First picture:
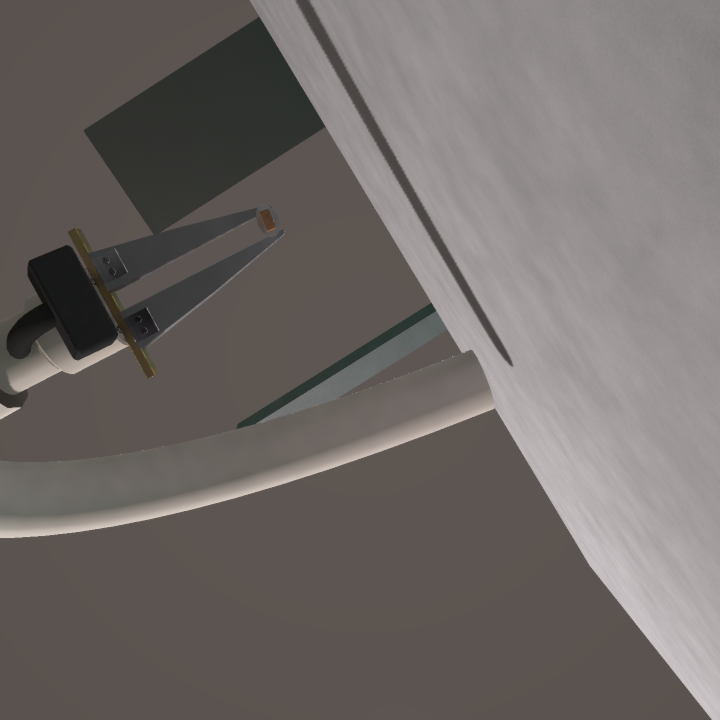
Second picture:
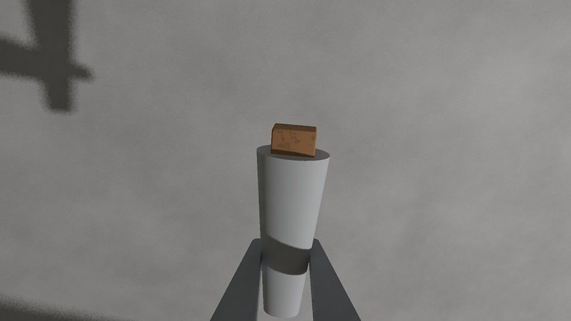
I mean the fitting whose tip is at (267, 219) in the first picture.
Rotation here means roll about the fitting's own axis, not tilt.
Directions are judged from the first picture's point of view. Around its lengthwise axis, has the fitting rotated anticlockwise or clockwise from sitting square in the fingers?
Clockwise
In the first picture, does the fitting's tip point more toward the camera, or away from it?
Toward
